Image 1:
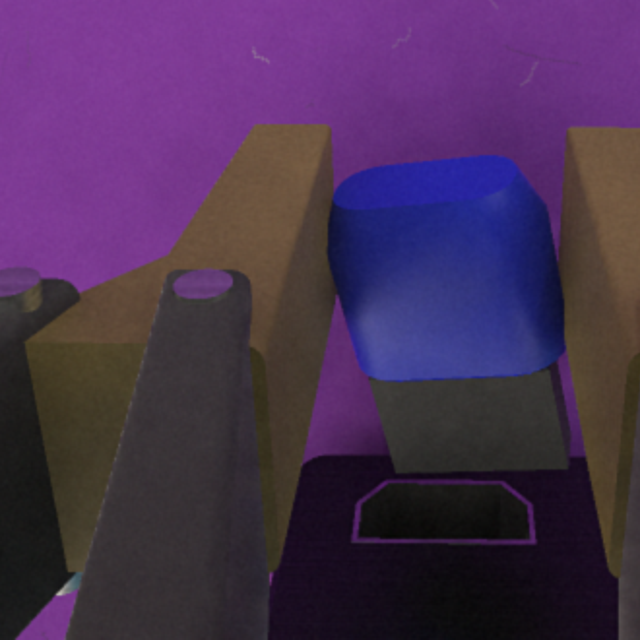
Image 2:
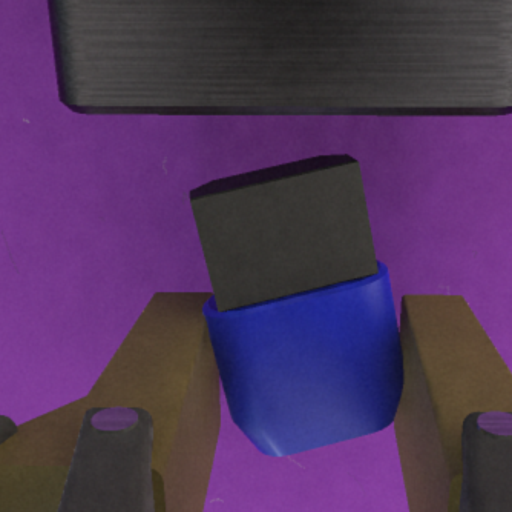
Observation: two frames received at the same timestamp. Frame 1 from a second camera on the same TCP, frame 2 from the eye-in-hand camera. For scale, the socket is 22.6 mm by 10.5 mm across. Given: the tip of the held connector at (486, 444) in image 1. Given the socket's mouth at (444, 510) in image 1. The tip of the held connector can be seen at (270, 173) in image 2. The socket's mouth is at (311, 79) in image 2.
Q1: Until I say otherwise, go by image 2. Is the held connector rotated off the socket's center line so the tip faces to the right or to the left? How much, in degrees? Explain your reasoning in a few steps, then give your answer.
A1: Tip at (270, 173)
30 mm back along its center line: (313, 373)
If it were straight, that would be at (273, 372)
The difference has a component of 40.4 px to the right
At about 6.76 px/mm, that's 40.4 / 6.76 = 6.0 mm
Its rear end leans asin(6.0 / 30) = 12° that way, so its tip points to the left
Answer: 12° left
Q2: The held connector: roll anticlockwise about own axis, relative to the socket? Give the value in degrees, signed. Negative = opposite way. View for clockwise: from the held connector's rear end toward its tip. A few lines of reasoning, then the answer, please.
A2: Across its tip, its midline runs from (188, 192) to (350, 154)
Matched to the socket, that would run from (189, 189) to (352, 156)
So it's rolled about 10° clockwise
Answer: -10
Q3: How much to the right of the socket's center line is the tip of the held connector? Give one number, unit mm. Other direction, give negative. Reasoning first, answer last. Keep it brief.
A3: Tip at (270, 173), socket at (311, 79)
Gap along the axis ≈ 11.9 mm
Pushed straight in, it lands at (268, 80)
Its miss has a component of 42.6 px to the left
Scale that way ≈ 7.84 px/mm
Offset = 42.6 / 7.84 = 5.4 mm
Answer: -5.4
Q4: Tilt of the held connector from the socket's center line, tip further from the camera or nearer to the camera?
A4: further
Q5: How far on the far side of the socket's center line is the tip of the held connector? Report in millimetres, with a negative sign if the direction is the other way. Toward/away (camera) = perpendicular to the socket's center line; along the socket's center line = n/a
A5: -0.8
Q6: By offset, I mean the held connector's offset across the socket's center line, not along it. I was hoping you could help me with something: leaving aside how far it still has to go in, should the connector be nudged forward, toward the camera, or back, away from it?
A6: back
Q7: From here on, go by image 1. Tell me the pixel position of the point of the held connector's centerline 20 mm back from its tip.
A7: (456, 318)
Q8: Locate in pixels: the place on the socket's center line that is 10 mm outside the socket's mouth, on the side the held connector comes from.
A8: (444, 451)
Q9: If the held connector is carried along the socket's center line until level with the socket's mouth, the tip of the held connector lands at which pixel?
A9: (484, 515)
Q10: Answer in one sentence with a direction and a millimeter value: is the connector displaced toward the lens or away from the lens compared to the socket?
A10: It is displaced 0.8 mm toward the lens.
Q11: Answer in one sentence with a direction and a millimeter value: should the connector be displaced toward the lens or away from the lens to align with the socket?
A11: It should be displaced 0.8 mm away from the lens.
